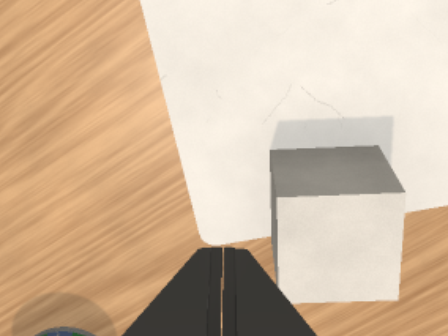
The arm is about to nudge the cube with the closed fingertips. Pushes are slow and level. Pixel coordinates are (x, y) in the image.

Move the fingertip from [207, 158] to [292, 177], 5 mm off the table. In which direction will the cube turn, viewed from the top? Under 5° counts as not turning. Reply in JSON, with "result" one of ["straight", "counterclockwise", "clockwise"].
{"result": "clockwise"}
